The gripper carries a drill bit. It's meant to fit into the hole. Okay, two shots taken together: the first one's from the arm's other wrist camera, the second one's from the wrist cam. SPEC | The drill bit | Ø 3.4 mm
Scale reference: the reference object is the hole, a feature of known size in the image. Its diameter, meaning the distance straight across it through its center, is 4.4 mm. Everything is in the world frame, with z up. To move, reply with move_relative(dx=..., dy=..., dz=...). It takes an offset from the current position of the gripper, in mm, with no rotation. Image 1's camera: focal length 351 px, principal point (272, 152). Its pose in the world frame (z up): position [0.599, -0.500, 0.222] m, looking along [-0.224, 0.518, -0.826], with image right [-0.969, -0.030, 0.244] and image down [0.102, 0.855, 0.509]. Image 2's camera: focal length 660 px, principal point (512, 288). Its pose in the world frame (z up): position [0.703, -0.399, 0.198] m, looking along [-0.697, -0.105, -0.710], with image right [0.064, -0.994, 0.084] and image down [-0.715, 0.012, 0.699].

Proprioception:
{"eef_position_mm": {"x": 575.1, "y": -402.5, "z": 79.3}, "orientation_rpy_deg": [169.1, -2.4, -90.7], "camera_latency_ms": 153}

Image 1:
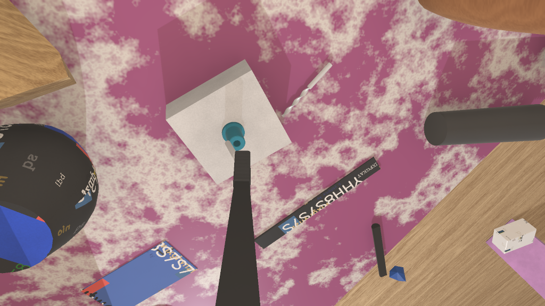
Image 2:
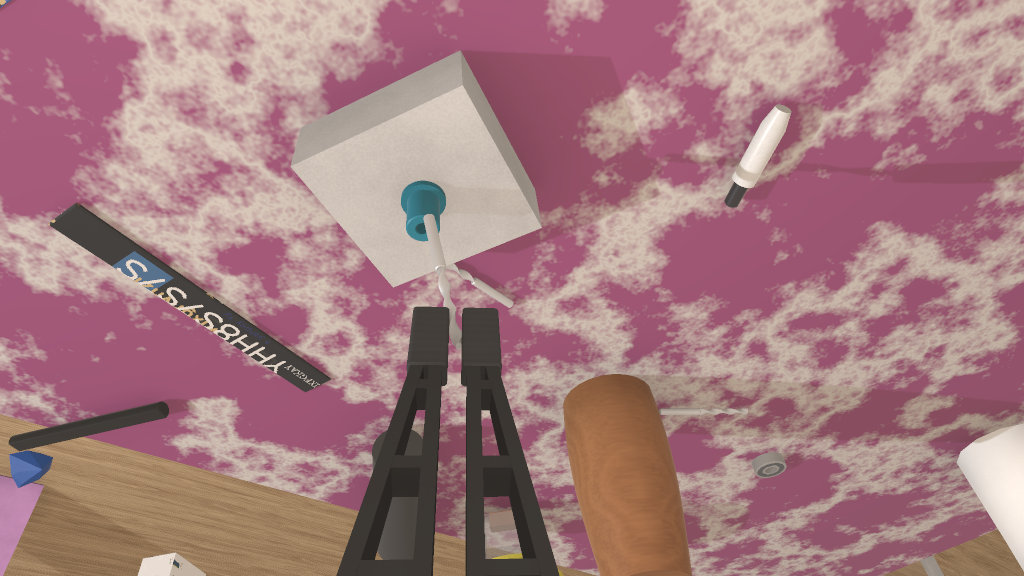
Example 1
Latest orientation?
[169.1, -2.4, -90.7]
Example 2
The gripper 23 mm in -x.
move_relative(dx=-23.0, dy=0.0, dz=0.0)
